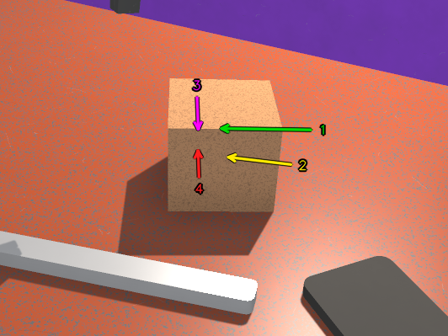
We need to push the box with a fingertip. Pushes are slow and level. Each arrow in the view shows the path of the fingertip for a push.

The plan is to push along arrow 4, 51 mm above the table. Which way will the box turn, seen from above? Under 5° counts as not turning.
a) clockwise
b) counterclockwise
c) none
a

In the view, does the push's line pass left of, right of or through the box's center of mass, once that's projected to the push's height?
Left of it

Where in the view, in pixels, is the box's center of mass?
(220, 143)

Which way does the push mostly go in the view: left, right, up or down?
up
